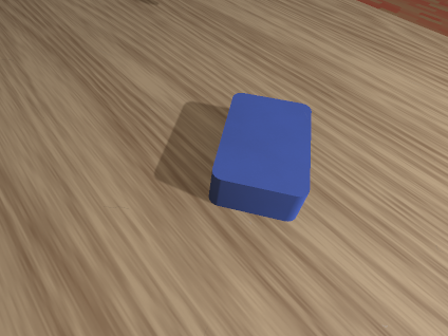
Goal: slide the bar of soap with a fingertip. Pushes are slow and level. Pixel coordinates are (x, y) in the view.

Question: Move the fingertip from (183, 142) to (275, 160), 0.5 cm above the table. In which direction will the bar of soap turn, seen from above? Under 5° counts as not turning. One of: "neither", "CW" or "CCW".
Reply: neither

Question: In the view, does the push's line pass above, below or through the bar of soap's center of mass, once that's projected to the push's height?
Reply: Through it
